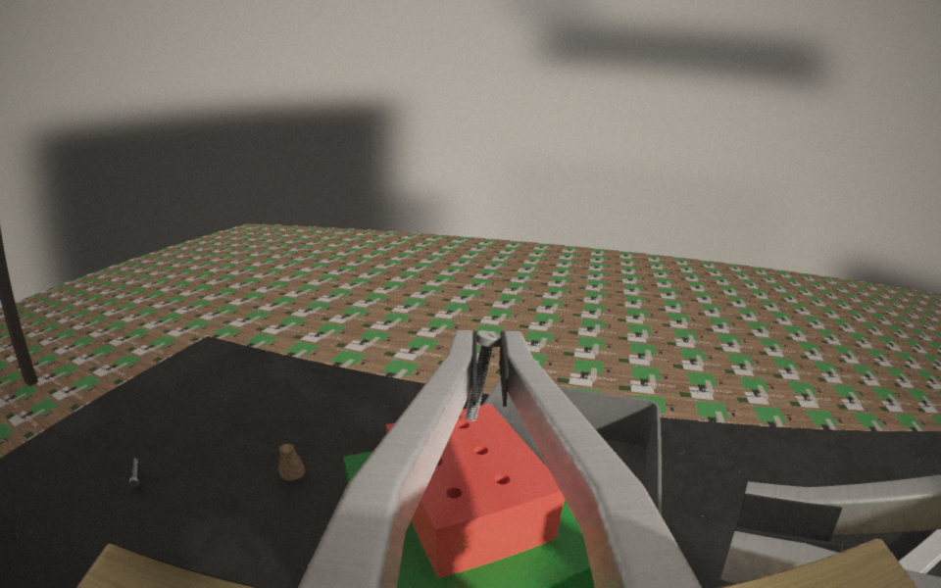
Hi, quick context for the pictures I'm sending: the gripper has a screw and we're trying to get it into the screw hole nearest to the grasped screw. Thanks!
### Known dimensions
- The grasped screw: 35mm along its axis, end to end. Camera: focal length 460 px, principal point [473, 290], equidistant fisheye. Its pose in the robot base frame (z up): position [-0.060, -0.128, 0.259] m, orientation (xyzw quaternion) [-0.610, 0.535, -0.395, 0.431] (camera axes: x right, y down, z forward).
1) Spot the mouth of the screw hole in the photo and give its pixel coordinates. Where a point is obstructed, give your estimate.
[462, 425]

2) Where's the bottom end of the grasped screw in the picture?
[470, 418]

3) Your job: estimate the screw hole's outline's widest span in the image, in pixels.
13 px

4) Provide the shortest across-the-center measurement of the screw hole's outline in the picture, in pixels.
7 px

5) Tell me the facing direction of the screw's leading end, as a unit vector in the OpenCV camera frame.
[-0.20, 0.96, 0.18]

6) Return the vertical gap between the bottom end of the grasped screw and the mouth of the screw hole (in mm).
4 mm

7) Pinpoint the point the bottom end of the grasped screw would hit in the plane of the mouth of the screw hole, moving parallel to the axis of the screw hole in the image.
[470, 427]

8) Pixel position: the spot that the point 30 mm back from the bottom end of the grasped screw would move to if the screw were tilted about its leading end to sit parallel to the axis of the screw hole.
[471, 350]

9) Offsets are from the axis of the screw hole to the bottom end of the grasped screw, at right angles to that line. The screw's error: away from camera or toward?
Toward the camera.

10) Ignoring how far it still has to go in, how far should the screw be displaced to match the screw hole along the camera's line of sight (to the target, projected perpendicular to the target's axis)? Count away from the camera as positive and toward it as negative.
+1 mm

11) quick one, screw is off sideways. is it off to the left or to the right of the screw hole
to the right

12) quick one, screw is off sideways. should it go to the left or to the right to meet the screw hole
to the left

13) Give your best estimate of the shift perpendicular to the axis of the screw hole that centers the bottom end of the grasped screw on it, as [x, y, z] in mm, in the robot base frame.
[1.0, 3.0, 0.0]

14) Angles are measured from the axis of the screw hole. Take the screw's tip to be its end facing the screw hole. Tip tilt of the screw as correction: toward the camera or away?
As correction, the tip should be tilted 7.9° away from the camera.

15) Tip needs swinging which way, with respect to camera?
Away from the camera.

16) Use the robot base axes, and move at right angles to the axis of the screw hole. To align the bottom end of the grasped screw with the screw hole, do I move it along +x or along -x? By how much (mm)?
+x, 1 mm

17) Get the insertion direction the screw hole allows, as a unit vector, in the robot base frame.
[0.00, 0.00, -1.00]

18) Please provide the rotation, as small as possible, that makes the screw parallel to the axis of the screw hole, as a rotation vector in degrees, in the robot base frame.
[-10, -9, 0]

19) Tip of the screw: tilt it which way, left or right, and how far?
10.6° to the right

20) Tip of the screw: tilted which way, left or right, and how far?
10.6° to the left

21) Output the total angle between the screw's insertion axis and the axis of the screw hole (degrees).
13.2°
